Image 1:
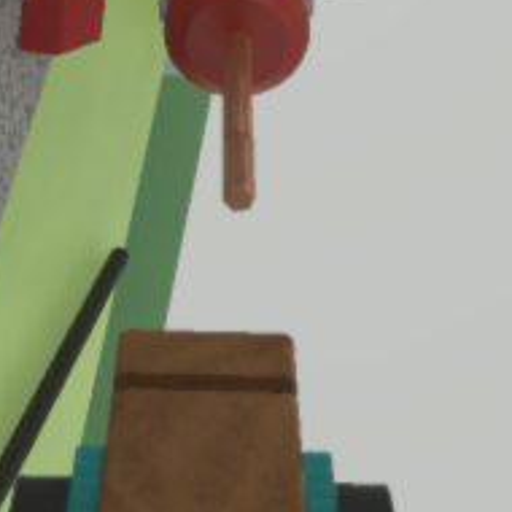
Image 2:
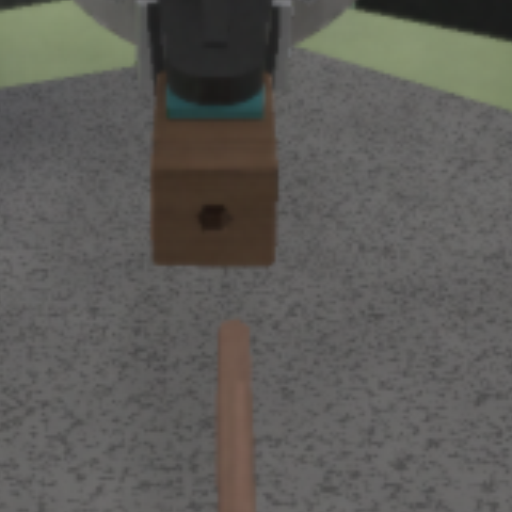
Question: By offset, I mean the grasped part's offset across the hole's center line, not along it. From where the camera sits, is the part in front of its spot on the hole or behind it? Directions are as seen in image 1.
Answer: in front
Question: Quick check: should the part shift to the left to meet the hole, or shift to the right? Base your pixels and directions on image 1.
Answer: It should shift to the left.
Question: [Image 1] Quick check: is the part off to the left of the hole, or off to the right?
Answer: It's off to the right.
